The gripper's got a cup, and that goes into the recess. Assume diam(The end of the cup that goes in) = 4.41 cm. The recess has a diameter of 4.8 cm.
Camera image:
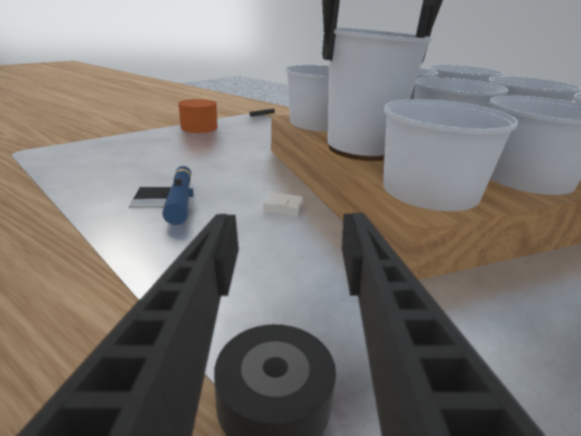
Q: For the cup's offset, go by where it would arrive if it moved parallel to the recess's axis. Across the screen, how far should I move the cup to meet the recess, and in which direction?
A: 2.7 mm to the right
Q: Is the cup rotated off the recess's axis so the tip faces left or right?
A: Left
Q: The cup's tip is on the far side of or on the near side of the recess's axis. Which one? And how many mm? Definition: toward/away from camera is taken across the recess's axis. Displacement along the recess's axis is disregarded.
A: Can't tell exactly from this view: somewhere between 3.0 mm to the near side and 7.0 mm to the far side. I'd look again from closer, or from another side.
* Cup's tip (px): (359, 144)
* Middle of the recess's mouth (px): (363, 149)
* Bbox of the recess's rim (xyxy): [328, 139, 398, 161]
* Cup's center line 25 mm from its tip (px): (366, 107)
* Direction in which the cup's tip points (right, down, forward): [-0.08, 0.88, 0.47]
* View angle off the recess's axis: 73°
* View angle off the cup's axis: 73°
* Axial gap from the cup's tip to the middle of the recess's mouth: 3.4 mm
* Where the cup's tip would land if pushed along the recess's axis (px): (359, 149)
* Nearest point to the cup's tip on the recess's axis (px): (364, 144)
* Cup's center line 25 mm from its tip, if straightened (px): (364, 107)
